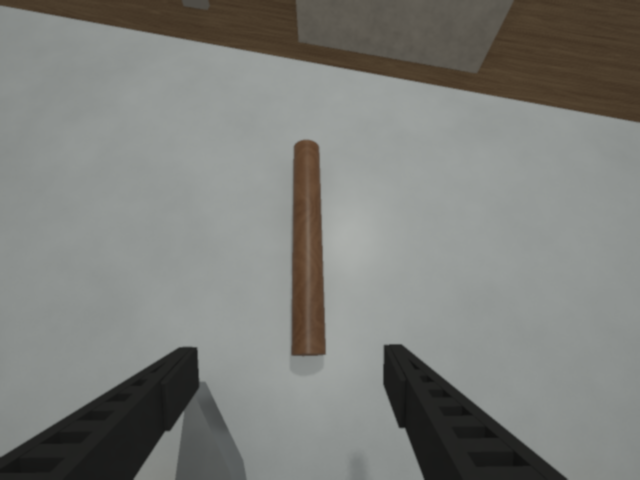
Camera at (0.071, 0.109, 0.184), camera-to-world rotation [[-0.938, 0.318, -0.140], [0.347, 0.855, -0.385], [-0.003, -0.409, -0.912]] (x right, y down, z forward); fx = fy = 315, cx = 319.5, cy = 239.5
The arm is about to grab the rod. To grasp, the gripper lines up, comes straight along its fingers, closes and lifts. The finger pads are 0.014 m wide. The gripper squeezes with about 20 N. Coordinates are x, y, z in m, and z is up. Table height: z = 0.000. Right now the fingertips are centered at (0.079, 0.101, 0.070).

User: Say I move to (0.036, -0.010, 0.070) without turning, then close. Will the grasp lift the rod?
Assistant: No.

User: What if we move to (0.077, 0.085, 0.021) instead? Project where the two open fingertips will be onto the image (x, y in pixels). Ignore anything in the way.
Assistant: (230, 337) and (354, 336)

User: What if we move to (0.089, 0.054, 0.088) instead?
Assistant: (121, 234) and (305, 232)
